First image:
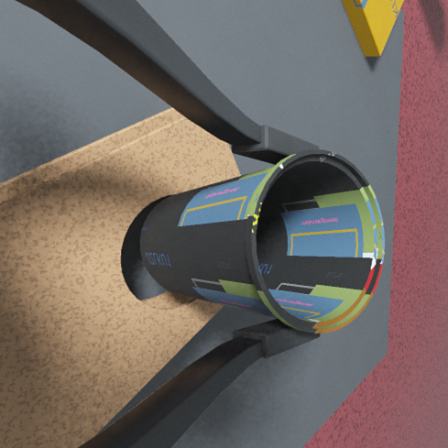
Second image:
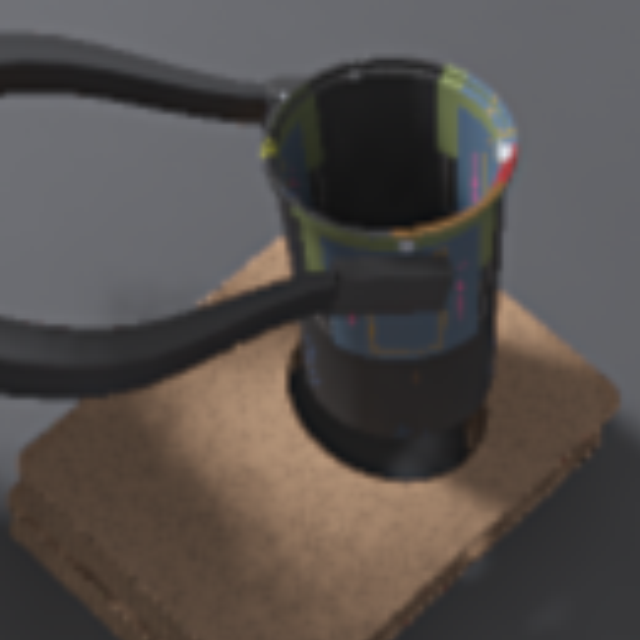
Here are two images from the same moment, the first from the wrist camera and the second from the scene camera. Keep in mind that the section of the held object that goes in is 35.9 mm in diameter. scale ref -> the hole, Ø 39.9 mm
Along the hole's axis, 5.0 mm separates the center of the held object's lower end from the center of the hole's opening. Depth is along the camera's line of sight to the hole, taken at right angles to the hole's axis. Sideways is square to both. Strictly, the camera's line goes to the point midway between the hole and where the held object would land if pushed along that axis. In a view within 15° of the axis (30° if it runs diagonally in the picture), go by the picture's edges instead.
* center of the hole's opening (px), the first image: (179, 252)
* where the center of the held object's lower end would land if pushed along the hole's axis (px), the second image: (394, 378)
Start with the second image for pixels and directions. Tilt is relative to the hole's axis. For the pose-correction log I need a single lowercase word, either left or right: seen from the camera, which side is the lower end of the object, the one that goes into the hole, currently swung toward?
right
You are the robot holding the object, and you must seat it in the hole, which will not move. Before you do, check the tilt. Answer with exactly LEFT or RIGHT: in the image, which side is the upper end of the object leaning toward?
LEFT
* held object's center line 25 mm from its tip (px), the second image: (395, 281)
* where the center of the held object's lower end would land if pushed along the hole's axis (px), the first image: (186, 241)
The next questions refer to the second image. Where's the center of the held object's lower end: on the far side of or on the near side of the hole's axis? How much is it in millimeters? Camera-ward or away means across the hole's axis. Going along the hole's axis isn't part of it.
4.3 mm to the far side
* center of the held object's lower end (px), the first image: (197, 244)
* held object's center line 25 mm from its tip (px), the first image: (240, 243)
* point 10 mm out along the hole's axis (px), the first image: (201, 256)
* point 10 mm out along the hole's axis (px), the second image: (398, 367)
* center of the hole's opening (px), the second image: (386, 394)
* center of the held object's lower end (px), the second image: (399, 364)
